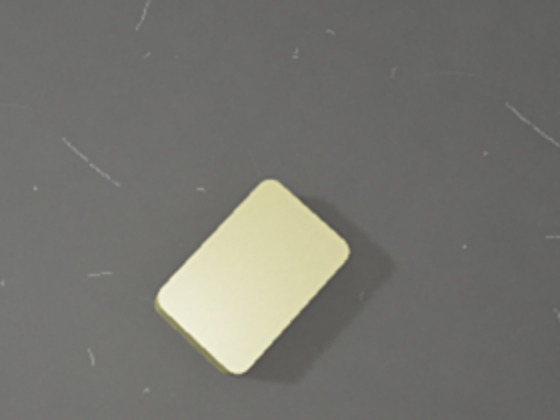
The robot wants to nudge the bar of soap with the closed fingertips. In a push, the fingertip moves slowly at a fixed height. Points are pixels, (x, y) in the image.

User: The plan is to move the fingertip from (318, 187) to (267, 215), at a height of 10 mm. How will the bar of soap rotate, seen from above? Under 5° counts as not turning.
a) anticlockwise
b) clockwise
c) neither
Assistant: a
